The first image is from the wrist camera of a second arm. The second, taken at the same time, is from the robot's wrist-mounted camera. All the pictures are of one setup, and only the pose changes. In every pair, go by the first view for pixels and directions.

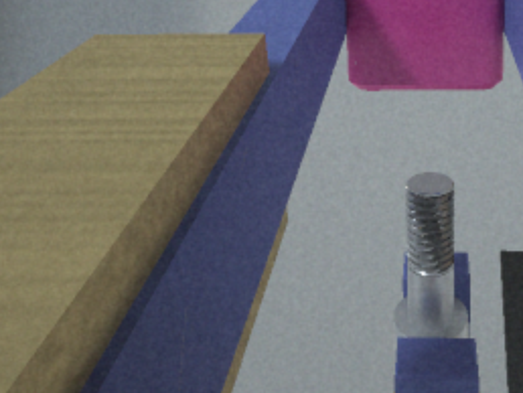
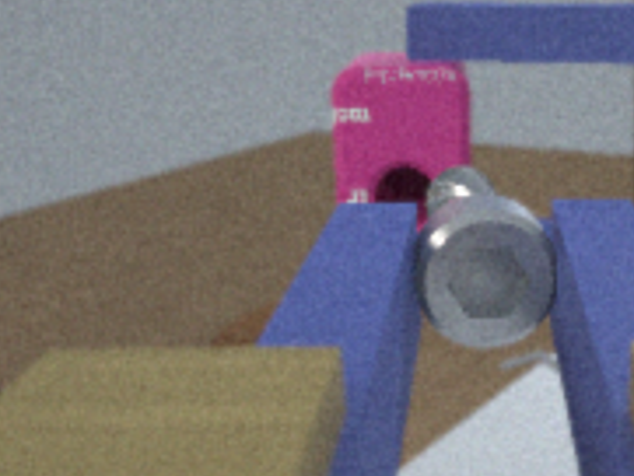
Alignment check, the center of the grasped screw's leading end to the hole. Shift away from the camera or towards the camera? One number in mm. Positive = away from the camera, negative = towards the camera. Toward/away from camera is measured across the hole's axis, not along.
11.0
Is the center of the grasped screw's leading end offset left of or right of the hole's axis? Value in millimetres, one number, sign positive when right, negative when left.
-5.6
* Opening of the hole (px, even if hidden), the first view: (452, 74)

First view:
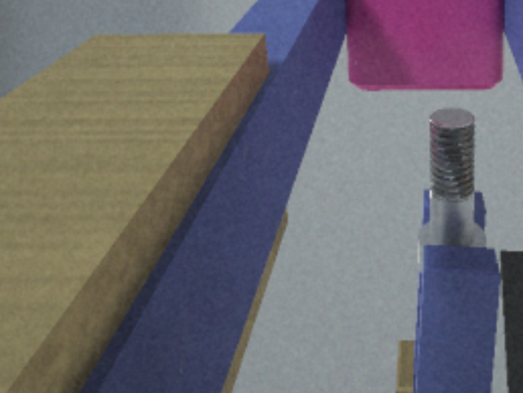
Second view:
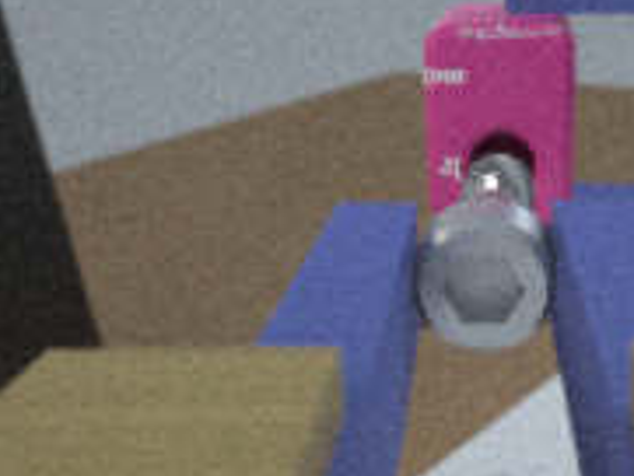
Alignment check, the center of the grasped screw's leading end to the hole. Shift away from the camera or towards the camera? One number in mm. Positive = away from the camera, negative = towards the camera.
0.0
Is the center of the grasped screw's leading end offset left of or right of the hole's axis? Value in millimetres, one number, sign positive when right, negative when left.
-0.1
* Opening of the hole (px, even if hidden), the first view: (452, 74)

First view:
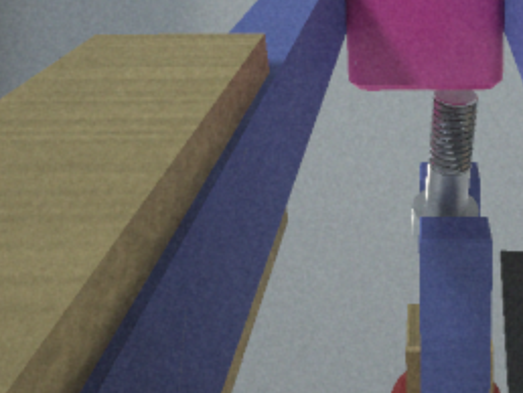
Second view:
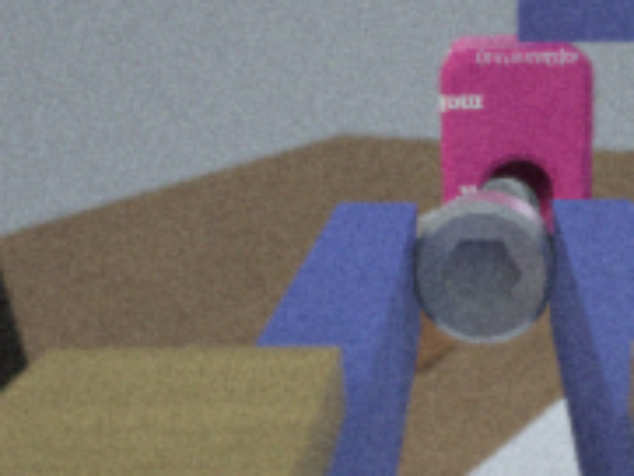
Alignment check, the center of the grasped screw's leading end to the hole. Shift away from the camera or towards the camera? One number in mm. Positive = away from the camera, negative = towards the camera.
-2.8
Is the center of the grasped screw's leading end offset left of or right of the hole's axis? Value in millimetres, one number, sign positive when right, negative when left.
0.9
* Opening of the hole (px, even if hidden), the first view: (452, 74)
